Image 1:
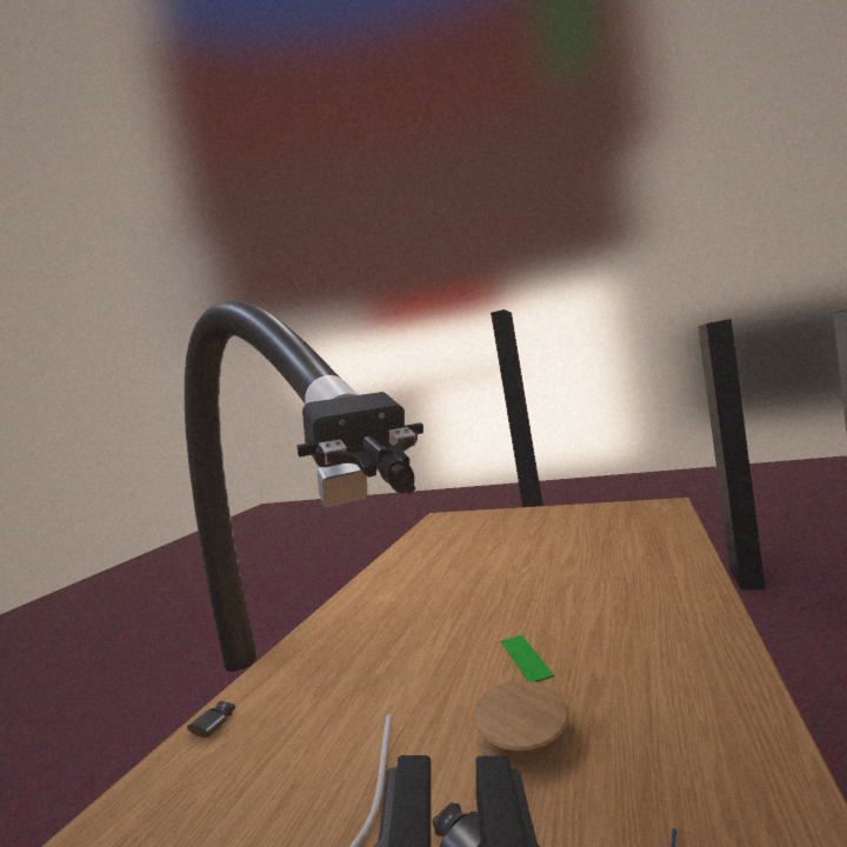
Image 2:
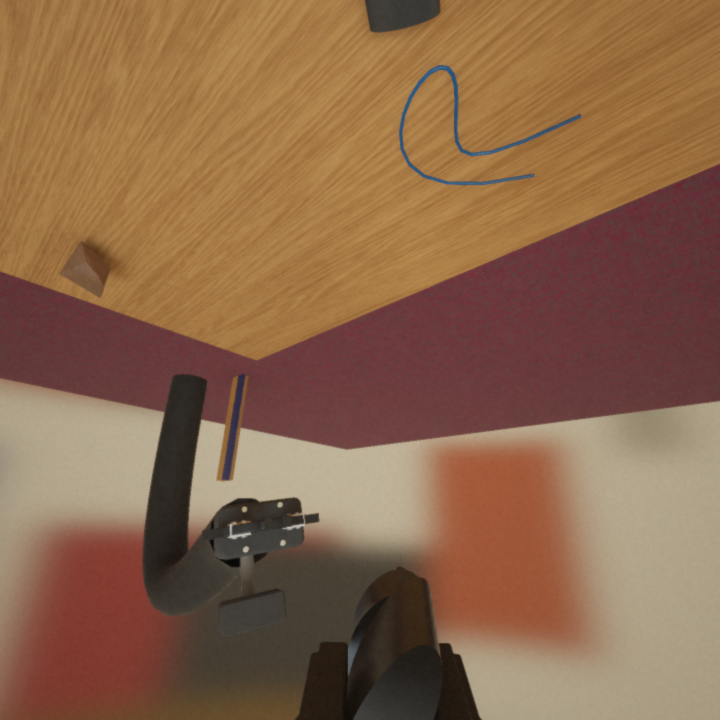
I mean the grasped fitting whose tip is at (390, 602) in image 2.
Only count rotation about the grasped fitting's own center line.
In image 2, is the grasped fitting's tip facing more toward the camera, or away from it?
away
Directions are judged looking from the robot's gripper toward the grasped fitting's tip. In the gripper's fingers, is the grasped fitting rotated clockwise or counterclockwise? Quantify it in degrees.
27° clockwise
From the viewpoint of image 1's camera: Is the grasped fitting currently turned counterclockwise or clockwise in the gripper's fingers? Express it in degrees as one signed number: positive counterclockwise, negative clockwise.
+27
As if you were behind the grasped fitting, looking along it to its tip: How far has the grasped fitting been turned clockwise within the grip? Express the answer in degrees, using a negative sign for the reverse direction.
+27
